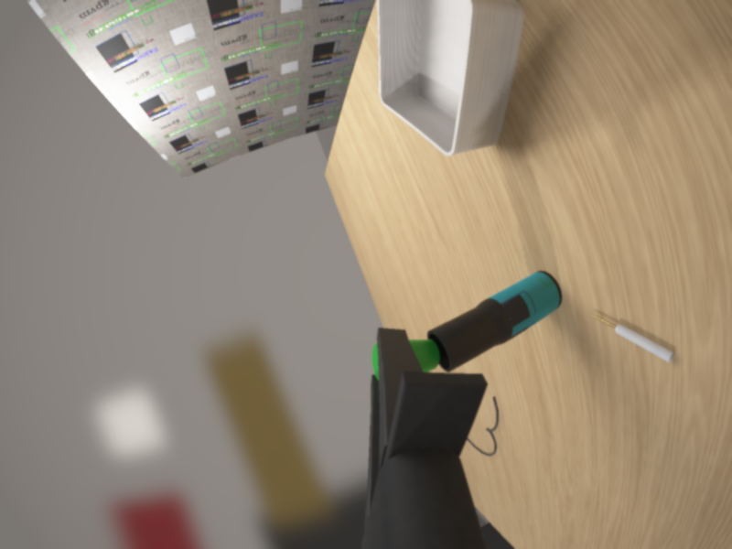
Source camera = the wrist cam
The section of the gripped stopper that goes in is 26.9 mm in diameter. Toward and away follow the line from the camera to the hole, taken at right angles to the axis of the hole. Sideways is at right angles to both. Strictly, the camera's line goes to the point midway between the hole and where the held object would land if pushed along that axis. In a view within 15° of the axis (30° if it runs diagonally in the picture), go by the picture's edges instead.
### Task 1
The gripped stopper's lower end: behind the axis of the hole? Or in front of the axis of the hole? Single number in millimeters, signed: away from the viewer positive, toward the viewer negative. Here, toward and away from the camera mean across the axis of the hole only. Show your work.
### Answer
Leading end at (430, 354), hole at (438, 351)
Gap along the axis ≈ 5.5 mm
Pushed straight in, it lands at (436, 351)
Its miss has a component of 1.7 px away from the viewer
Scale that way ≈ 0.46 px/mm
Offset = 1.7 / 0.46 = 3.7 mm
So: +3.7
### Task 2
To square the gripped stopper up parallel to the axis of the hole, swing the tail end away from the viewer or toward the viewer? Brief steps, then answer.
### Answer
If it were straight, the gripped stopper would be seen about 73° from end-on
It's seen about 56° from end-on
Its tail end leans 73 - 56 = 17° toward the viewer, so its leading end points away from the viewer
So: away
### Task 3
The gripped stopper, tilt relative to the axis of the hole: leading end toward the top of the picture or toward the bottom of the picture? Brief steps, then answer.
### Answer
Leading end at (430, 354)
10 mm back along its center line: (418, 356)
If it were straight, that would be at (417, 360)
The difference has a component of 3.2 px toward the top of the picture
At about 1.44 px/mm, that's 3.2 / 1.44 = 2.2 mm
Its tail end leans asin(2.2 / 10) = 13° that way, so its leading end points toward the bottom of the picture
So: down
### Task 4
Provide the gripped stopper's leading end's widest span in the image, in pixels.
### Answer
31 px
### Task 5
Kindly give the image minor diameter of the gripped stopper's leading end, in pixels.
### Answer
17 px
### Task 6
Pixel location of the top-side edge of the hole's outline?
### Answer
(430, 333)
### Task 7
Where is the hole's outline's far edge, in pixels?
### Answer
(433, 354)
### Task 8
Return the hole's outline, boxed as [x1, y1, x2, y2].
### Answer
[428, 333, 449, 369]
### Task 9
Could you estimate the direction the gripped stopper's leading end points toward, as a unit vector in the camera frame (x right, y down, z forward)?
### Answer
[0.91, -0.03, 0.40]
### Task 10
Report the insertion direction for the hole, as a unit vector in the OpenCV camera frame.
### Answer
[0.91, -0.36, 0.21]
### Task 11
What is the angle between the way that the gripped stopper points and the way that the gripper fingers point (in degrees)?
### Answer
67°
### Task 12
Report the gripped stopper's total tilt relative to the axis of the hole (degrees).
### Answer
22°
